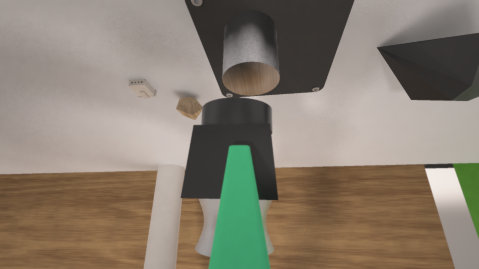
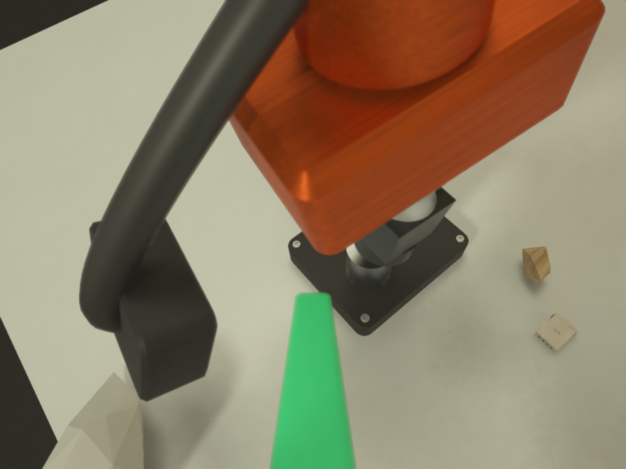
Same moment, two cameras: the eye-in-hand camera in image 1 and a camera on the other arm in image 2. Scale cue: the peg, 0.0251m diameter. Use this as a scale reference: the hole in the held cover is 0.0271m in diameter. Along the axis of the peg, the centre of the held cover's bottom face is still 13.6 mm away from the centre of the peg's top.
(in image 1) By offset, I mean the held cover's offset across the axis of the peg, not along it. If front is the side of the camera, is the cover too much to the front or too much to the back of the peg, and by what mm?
Too much to the back, 2.0 mm.
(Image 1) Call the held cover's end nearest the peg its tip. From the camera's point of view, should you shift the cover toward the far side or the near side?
The near side
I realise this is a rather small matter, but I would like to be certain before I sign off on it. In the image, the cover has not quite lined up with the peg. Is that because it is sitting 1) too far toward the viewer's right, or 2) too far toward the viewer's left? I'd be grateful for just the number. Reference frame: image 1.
2
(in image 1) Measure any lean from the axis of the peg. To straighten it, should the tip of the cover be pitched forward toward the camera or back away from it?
The tip should be pitched back away from the camera.
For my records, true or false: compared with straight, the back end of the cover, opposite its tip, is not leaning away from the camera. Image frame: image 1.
False
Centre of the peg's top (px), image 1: [250, 80]
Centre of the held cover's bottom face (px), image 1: [237, 110]
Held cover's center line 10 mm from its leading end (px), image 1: [236, 132]
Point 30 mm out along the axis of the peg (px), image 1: [251, 145]
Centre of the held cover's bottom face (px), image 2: [383, 240]
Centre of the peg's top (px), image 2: [370, 246]
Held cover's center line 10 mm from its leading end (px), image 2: [387, 228]
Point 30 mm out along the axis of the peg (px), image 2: [374, 215]
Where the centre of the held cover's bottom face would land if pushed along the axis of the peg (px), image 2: [381, 253]
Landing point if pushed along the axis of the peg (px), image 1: [237, 83]
